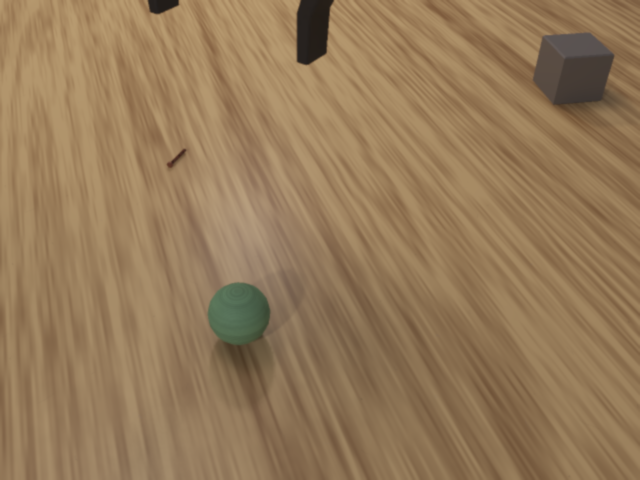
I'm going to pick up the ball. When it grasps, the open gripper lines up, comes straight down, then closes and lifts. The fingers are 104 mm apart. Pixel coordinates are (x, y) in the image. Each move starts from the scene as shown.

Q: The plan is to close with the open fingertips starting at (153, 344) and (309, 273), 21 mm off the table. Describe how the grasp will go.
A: It's held firmly, and lifts cleanly.

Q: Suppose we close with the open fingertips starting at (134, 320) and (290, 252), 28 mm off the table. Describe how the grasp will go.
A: It slips out as the fingers close.

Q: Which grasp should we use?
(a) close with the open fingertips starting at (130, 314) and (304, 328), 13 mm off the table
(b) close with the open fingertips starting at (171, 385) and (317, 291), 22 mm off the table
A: (a)

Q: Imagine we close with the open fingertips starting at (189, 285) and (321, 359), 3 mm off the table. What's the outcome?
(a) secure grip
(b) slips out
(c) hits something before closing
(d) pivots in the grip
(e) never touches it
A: a

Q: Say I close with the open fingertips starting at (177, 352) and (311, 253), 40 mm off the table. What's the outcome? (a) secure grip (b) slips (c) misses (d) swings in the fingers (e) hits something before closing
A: c

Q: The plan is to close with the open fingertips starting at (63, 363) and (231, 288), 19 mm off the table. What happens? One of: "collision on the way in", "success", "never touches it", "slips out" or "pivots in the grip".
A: collision on the way in

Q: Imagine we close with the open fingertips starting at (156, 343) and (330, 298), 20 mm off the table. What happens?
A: It's held firmly, and lifts cleanly.

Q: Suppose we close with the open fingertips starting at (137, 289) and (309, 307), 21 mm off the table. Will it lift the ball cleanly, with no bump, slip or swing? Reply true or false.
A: true
